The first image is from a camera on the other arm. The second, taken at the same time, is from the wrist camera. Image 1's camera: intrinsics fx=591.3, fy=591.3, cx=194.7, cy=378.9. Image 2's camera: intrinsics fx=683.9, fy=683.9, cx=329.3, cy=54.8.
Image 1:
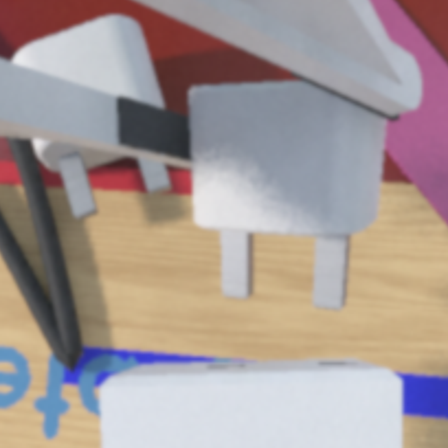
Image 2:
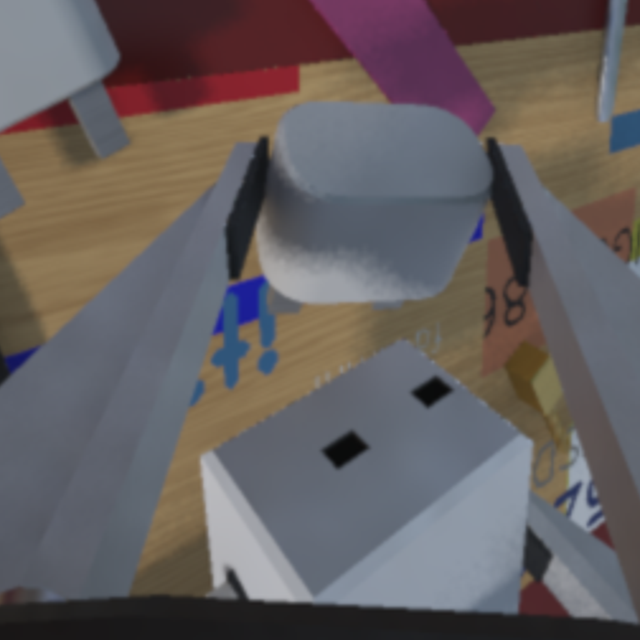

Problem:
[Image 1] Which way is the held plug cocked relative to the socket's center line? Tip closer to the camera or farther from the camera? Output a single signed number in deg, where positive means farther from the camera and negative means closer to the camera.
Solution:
21

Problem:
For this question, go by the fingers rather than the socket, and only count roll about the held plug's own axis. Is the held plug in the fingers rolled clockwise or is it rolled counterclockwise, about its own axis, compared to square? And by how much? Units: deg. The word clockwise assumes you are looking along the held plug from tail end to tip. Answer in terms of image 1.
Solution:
14° counterclockwise
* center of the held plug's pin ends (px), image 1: x=282, y=301
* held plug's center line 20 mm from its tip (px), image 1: x=284, y=212

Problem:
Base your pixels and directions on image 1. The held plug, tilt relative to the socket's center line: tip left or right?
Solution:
left

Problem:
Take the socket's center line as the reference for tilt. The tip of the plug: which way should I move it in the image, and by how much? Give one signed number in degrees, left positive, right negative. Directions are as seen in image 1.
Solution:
-2°

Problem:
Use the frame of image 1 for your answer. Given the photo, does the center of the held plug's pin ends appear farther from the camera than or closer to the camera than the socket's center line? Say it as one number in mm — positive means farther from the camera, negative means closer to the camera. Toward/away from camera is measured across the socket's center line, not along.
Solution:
20

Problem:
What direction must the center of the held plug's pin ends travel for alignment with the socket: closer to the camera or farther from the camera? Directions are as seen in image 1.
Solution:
closer
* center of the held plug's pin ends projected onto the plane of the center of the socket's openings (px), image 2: x=335, y=355
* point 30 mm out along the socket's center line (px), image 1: x=278, y=210
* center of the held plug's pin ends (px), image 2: x=333, y=304
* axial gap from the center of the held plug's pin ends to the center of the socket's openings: 13 mm
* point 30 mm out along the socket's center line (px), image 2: x=391, y=285

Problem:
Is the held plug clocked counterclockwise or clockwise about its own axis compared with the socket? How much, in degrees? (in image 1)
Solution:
24° clockwise

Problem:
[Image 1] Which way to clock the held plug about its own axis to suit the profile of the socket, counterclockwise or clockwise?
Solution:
counterclockwise
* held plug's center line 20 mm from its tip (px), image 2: x=355, y=241
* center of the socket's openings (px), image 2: x=390, y=418
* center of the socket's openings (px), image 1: x=281, y=364
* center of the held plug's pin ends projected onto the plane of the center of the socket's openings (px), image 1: x=283, y=358
